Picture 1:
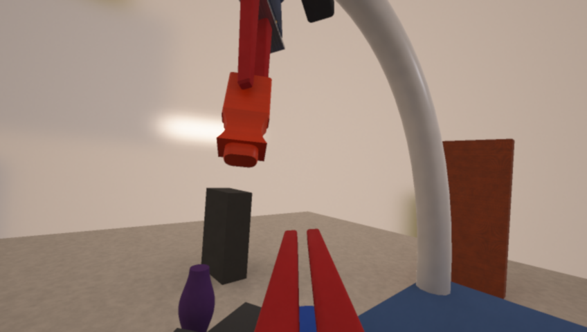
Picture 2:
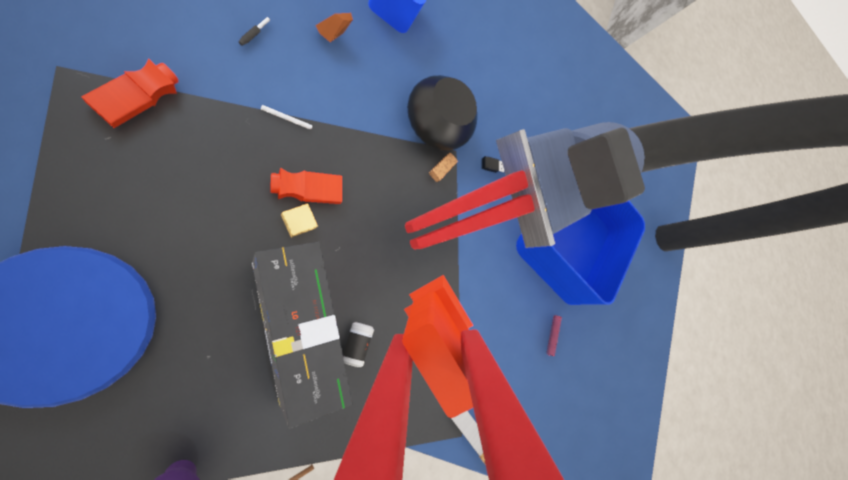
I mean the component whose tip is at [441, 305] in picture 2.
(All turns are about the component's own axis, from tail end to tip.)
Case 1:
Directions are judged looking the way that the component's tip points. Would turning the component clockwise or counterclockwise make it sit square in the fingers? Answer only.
Clockwise
